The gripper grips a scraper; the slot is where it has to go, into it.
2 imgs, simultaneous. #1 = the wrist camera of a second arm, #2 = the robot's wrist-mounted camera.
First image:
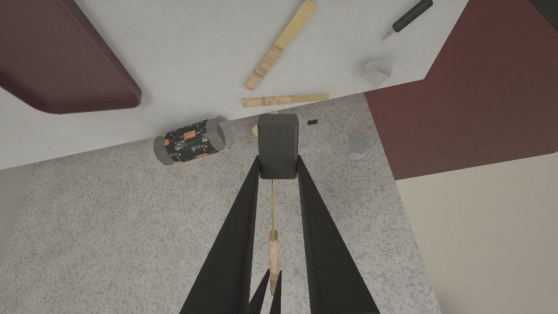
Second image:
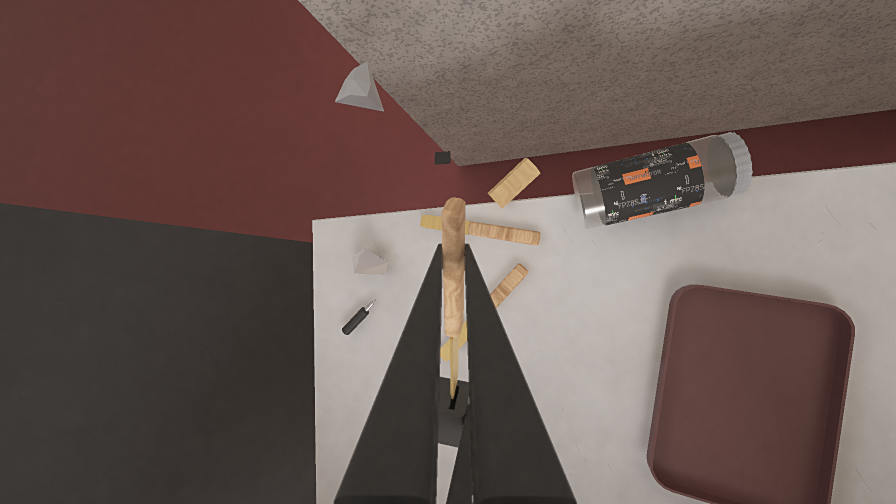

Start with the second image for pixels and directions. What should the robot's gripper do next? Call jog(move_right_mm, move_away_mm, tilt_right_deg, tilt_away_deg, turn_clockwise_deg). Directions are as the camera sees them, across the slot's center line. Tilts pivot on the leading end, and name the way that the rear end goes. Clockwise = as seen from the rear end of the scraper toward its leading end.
jog(-0.2, -0.6, 0, 0, 0)
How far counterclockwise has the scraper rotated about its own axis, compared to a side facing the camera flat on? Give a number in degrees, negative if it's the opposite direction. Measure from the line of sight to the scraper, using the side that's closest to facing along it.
-12
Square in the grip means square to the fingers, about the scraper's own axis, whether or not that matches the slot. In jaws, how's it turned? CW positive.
+12°
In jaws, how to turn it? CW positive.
-12°
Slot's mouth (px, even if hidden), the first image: [272, 171]
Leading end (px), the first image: [272, 178]
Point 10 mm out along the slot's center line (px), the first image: [272, 181]
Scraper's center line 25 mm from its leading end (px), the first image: [272, 201]
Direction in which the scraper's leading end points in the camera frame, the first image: [-0.01, -0.90, -0.45]
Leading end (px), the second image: [454, 389]
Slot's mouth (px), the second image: [454, 396]
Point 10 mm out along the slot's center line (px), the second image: [454, 388]
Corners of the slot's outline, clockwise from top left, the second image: [454, 385], [459, 385], [454, 409], [449, 408]
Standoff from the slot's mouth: 7.8 mm
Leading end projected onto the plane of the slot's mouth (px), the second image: [454, 396]
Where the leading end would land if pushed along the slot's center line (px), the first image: [272, 171]
